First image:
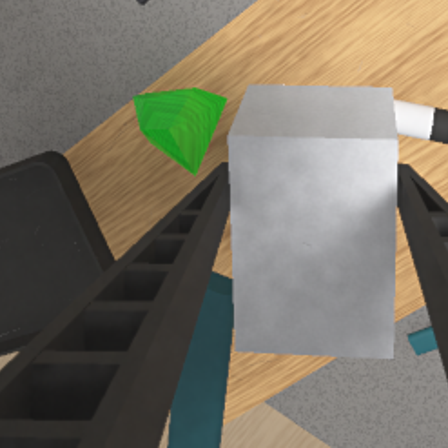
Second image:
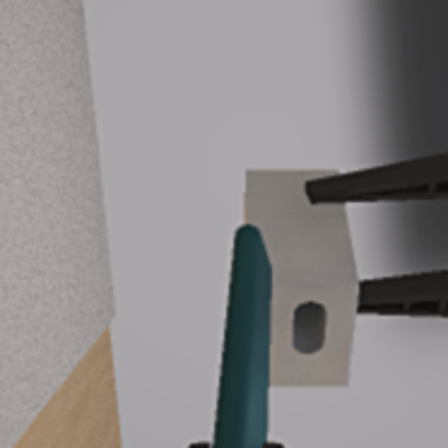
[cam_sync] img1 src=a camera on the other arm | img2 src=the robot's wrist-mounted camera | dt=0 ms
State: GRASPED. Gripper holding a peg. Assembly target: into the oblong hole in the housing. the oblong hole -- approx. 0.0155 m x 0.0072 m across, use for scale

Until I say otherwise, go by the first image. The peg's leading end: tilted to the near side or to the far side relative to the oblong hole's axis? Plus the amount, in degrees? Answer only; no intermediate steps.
4° to the near side
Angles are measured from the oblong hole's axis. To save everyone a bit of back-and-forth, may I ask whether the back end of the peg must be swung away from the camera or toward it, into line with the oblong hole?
Toward
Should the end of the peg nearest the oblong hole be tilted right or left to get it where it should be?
left
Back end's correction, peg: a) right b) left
a
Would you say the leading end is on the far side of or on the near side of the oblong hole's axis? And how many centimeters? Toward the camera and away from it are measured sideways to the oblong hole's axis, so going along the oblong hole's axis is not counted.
1.61 cm to the far side
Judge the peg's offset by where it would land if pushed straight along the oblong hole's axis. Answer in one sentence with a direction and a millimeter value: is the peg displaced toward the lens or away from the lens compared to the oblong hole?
It is displaced 16.1 mm away from the lens.
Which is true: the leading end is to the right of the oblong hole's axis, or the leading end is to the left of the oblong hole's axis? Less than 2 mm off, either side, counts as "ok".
Left
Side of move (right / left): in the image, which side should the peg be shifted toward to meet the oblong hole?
Right
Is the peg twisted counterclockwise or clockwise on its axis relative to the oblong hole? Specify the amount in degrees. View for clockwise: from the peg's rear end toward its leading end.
17° counterclockwise
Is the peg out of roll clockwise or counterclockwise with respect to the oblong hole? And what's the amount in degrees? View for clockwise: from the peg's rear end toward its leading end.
17° counterclockwise
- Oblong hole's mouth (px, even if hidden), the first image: [300, 319]
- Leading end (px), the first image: [209, 279]
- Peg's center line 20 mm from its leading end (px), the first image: [202, 350]
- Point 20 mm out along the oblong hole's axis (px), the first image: [301, 401]
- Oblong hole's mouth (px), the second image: [309, 328]
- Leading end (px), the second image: [253, 253]
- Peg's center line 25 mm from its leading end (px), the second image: [248, 324]
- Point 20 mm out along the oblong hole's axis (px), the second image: [316, 396]
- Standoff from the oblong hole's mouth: 0.11 cm
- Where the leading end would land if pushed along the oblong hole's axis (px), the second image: [253, 249]
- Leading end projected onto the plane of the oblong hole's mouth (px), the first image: [209, 275]
